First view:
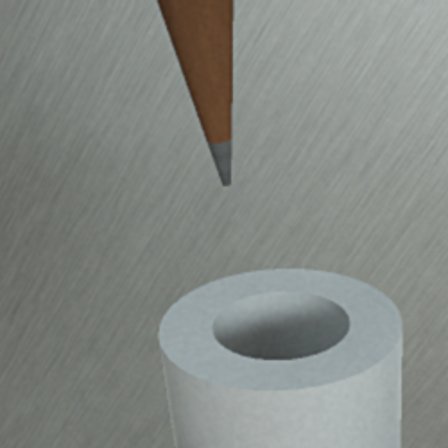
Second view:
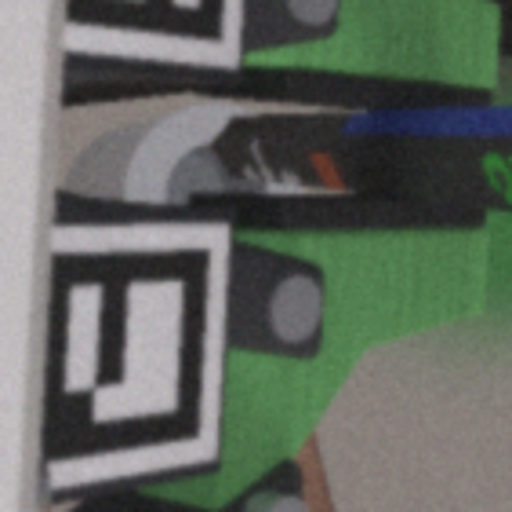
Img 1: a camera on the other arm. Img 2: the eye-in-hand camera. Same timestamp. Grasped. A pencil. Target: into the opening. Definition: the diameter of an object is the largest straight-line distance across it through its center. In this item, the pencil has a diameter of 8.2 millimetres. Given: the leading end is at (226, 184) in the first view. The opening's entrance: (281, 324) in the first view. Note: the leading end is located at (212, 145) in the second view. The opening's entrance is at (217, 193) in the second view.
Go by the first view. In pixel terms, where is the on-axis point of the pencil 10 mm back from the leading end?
(209, 81)

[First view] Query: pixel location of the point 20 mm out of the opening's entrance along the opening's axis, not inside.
(268, 126)

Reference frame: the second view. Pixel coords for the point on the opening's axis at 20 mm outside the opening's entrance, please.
(264, 189)

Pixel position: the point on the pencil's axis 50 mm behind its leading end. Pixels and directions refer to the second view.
(326, 150)

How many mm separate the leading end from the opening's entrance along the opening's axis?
12.4 mm

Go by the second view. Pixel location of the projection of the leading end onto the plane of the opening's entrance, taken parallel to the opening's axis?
(185, 150)

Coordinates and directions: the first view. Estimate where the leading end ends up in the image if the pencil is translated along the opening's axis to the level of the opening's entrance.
(237, 298)

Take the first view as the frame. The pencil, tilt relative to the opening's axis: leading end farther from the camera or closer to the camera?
farther

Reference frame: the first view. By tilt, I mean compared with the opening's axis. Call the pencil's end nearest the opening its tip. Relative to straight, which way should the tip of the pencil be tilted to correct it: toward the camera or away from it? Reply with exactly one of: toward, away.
toward

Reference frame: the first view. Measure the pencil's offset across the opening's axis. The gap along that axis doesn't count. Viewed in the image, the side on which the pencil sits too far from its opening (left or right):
Left

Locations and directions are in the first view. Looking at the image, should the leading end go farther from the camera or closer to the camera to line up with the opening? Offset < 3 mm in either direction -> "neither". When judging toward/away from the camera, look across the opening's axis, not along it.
closer

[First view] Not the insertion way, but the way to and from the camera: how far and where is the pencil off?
5.9 mm too far from the camera
